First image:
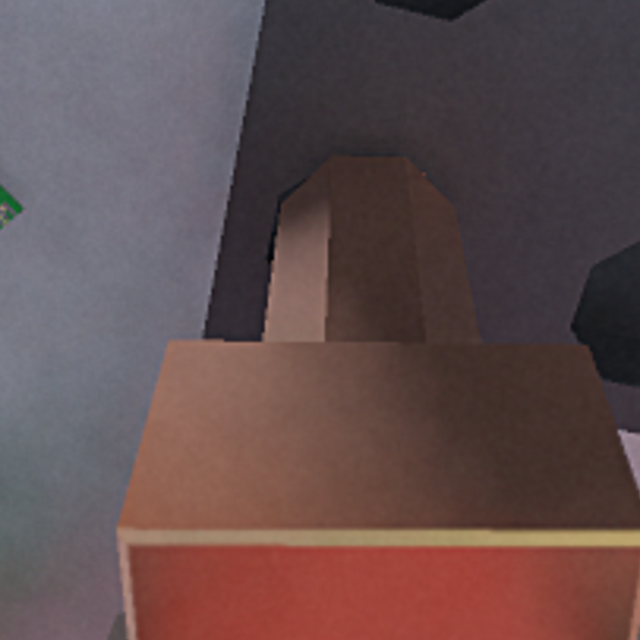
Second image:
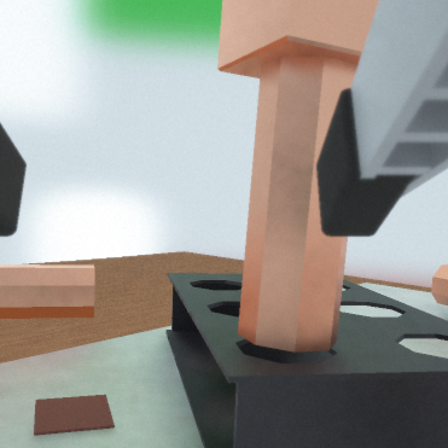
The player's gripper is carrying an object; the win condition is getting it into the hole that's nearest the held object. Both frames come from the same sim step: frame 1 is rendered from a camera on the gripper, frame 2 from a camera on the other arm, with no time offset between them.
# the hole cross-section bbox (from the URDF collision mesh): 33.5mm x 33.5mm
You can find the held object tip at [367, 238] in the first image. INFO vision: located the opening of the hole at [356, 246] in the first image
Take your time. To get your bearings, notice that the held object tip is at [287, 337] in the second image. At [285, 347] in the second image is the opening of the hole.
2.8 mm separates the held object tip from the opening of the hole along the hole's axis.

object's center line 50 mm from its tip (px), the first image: [370, 357]
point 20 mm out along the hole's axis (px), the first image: [353, 287]
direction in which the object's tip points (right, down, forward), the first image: [-0.02, -0.52, 0.86]
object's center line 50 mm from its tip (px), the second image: [300, 198]
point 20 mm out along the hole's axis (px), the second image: [288, 292]
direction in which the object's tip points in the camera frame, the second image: [-0.08, 0.99, 0.12]
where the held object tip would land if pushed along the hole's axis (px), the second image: [286, 345]
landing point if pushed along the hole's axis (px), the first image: [367, 233]
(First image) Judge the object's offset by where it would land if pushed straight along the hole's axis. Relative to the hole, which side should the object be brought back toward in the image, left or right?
Left
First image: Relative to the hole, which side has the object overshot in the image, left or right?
Right
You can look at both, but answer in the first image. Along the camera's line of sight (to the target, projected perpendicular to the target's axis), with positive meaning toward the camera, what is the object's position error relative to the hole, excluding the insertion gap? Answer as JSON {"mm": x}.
{"mm": 2.9}
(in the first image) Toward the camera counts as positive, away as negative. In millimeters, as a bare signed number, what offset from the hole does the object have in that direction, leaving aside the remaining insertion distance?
2.9
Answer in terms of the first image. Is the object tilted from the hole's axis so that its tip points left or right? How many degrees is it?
left, 2°
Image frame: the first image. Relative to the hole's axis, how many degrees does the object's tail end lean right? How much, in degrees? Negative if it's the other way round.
2
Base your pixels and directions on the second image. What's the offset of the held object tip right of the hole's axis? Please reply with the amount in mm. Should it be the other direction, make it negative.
0.4
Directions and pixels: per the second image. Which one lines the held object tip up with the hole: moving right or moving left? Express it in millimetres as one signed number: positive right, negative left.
-0.4
